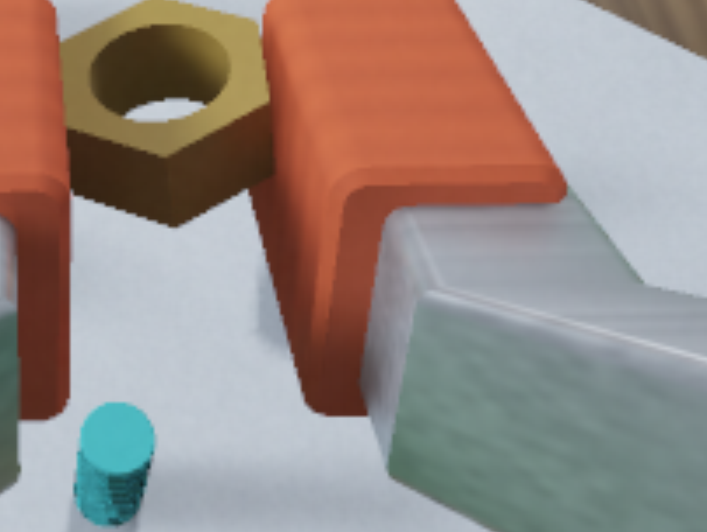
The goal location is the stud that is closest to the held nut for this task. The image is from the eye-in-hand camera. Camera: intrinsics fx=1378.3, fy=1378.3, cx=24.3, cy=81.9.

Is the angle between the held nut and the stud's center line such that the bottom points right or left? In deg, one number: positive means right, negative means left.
13

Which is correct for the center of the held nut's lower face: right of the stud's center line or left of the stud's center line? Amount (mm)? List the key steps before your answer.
Bottom at (169, 146), stud at (117, 437)
Gap along the axis ≈ 44.8 mm
Pushed straight on, it lands at (118, 437)
Its miss has a component of 0.3 px right
Scale that way ≈ 13.18 px/mm
Offset = 0.3 / 13.18 = 0.0 mm
Answer: 0.0 mm

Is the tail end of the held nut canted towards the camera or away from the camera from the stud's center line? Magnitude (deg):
away, 13°
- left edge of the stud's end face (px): (80, 429)
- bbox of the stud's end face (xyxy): [80, 400, 155, 475]
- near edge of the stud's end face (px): (111, 474)
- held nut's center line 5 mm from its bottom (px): (159, 72)
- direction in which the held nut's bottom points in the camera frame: [0.17, 0.72, 0.67]
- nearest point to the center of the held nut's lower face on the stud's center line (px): (169, 146)
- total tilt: 18°
